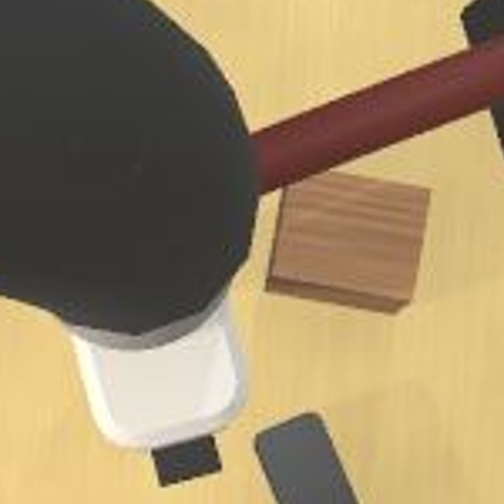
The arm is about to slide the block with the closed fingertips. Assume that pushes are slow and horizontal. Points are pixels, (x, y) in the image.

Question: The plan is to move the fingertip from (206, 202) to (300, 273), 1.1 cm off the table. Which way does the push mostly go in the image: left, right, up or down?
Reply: right

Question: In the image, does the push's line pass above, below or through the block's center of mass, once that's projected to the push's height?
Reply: Below it

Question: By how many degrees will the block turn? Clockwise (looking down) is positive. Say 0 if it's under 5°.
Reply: -25
